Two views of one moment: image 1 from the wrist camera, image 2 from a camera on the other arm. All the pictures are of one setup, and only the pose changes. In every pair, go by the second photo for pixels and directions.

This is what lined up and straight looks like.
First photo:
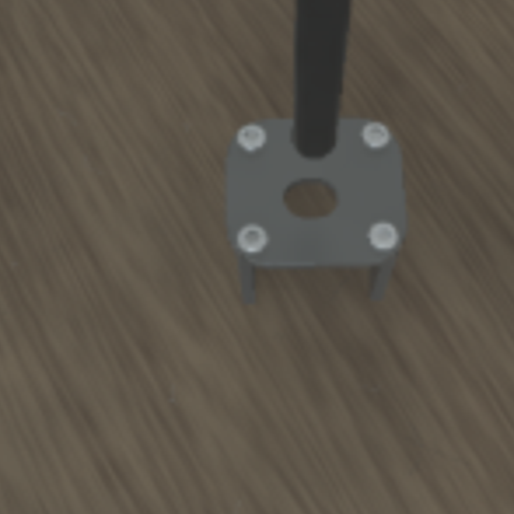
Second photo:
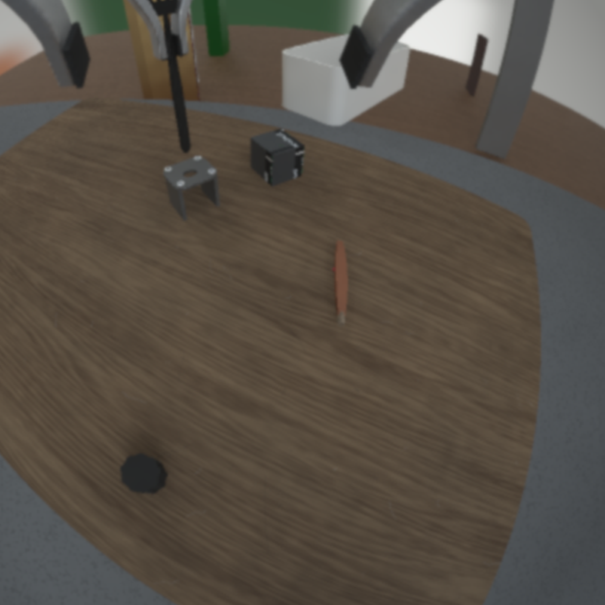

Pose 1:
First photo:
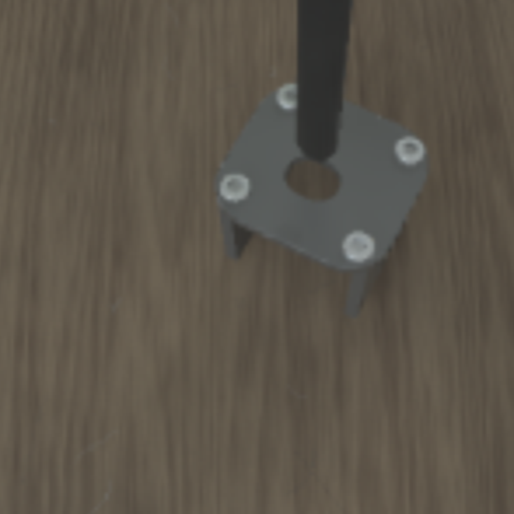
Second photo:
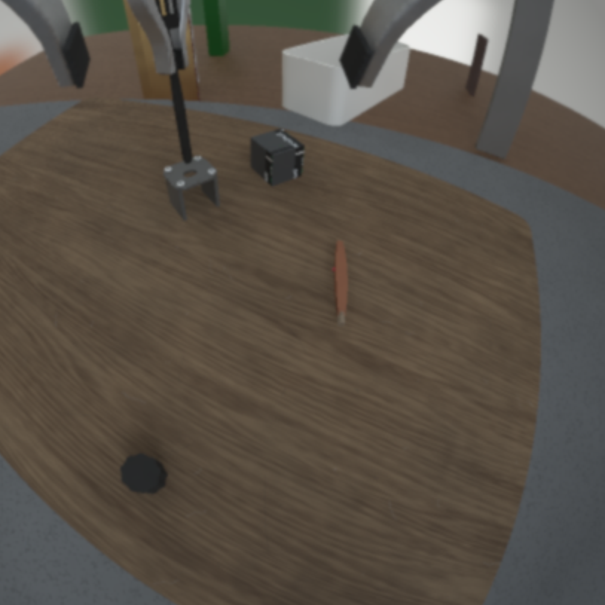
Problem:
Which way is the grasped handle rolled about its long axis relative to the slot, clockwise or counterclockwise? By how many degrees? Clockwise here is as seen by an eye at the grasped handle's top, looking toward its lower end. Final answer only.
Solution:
0 deg
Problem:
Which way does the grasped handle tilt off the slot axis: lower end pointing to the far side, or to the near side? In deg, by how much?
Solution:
0 deg
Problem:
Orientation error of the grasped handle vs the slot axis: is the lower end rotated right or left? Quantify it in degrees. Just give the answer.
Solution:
0 deg
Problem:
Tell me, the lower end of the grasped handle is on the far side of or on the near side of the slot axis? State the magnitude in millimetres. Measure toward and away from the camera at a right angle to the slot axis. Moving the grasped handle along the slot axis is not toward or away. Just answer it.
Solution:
0.4 mm to the far side
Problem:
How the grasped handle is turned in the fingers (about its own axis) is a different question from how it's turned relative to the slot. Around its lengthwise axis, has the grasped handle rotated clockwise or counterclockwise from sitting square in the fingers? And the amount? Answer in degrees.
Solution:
29 deg clockwise
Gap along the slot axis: 10.3 mm

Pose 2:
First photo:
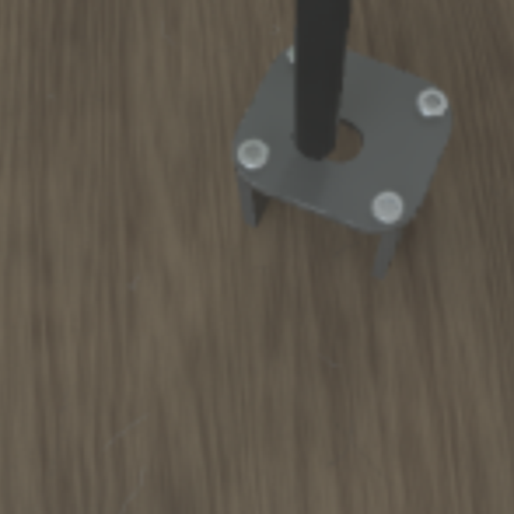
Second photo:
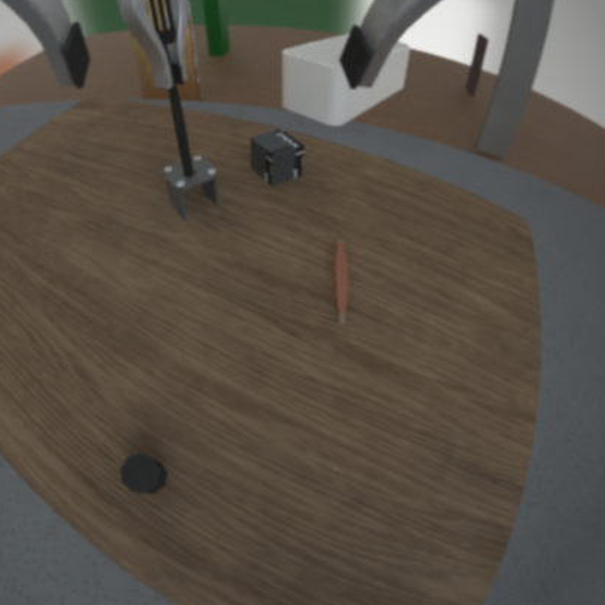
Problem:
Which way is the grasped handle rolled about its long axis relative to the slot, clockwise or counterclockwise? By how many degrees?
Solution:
8 deg counterclockwise
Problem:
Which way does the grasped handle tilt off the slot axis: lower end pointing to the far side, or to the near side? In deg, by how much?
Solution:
3 deg to the near side
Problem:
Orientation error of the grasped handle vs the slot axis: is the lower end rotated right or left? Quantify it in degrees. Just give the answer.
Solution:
2 deg right
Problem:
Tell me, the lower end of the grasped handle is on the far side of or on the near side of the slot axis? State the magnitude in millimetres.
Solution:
4.8 mm to the near side
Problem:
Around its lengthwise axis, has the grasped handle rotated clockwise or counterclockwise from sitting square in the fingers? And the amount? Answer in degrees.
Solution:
17 deg clockwise
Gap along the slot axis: 0.3 mm

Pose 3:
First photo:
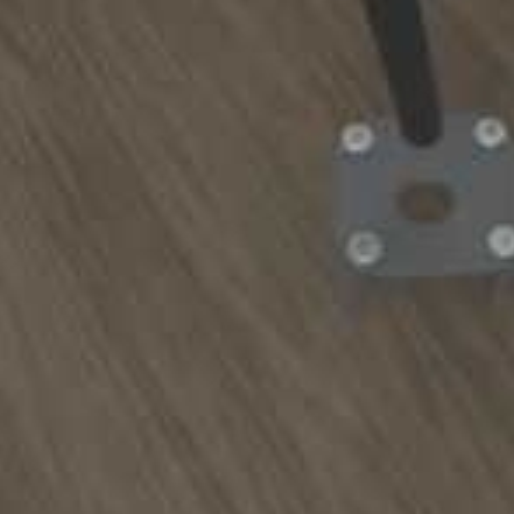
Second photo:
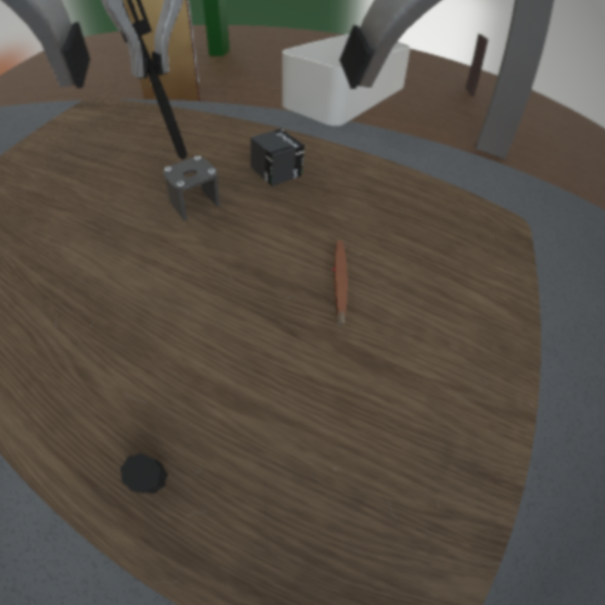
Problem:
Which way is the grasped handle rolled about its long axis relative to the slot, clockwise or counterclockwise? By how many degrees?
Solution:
0 deg
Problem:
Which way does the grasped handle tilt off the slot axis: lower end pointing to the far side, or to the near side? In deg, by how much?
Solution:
4 deg to the far side
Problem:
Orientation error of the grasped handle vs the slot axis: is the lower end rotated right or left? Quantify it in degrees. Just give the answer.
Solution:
9 deg right
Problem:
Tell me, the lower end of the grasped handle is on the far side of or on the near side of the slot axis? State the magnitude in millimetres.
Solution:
7.9 mm to the far side
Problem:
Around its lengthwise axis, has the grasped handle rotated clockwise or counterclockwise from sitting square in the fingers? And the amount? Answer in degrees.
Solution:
0 deg
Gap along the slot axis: 10.2 mm

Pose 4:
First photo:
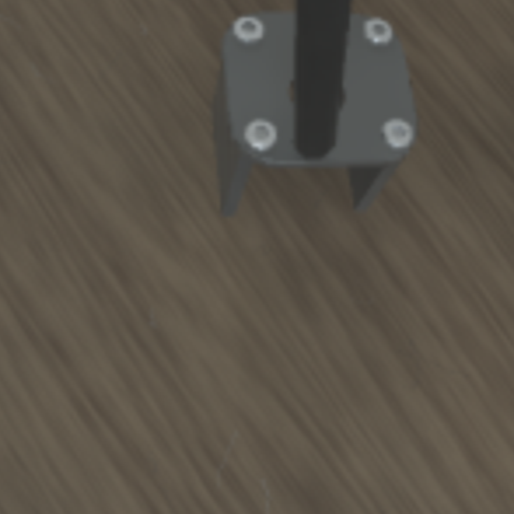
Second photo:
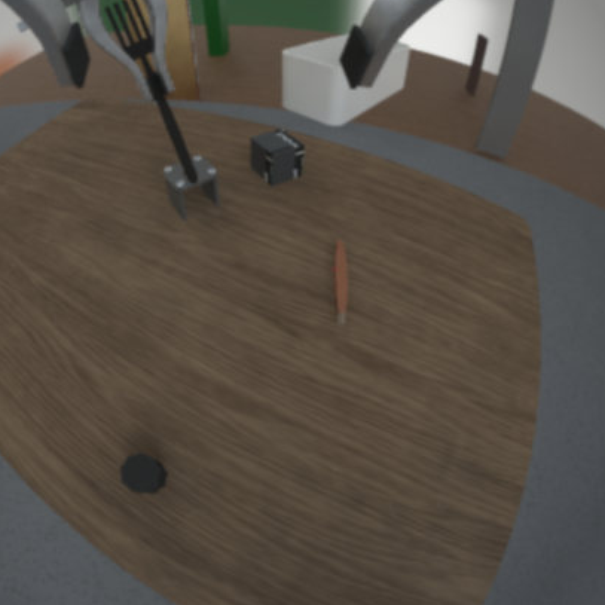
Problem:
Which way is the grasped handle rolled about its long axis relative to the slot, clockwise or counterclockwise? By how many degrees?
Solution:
1 deg clockwise
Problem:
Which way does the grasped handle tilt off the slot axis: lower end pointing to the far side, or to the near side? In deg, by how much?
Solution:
0 deg
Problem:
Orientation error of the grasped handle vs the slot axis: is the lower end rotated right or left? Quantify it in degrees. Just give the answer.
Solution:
11 deg right
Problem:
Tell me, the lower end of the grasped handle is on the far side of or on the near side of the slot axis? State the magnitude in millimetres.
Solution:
13.0 mm to the near side
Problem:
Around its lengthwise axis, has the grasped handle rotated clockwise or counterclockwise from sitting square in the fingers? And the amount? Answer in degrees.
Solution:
5 deg counterclockwise
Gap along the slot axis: 0.6 mm
